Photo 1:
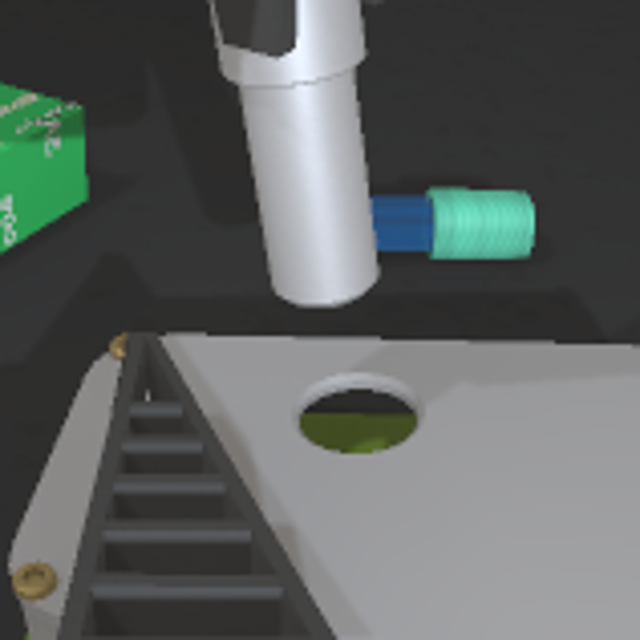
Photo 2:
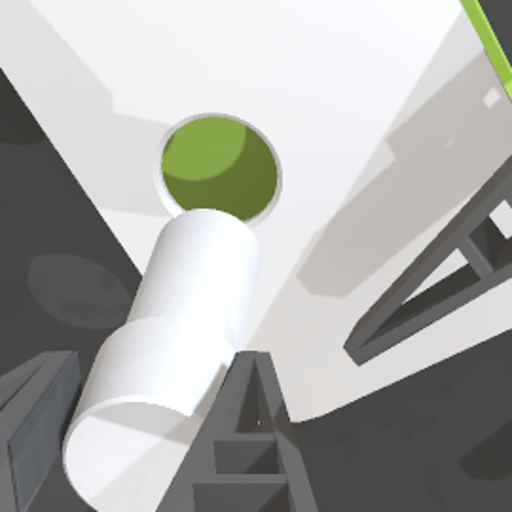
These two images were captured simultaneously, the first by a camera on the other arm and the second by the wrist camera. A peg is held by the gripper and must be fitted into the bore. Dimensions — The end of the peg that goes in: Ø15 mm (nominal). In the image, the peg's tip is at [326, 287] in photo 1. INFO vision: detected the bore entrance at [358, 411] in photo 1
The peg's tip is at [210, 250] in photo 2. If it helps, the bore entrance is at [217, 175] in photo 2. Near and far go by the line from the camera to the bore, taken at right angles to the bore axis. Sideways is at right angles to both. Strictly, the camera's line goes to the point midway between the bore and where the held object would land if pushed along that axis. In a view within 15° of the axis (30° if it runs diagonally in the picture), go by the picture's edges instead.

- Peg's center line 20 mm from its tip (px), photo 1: [308, 157]
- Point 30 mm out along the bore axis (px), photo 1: [353, 237]
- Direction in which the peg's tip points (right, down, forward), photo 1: [0.16, 0.85, 0.50]
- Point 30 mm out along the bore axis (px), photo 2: [182, 250]
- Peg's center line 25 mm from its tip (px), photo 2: [182, 343]
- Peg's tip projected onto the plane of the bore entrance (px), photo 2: [233, 195]
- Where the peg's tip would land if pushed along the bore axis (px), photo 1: [331, 412]

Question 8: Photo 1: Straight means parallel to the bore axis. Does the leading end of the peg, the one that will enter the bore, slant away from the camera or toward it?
toward

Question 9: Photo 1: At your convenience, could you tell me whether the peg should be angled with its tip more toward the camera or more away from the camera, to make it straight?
Away

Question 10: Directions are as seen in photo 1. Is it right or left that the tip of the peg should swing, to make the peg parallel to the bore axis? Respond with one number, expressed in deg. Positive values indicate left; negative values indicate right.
5

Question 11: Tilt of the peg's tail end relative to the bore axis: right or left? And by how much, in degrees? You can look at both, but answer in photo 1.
5° left

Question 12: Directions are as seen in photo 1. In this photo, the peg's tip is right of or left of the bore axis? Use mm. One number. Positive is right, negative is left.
-4

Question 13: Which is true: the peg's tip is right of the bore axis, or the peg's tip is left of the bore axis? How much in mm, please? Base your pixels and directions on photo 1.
4 mm left

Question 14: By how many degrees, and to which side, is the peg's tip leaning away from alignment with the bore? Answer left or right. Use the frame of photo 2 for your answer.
3 degrees, left

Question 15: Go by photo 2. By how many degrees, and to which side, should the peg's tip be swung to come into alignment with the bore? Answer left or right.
3 degrees, right
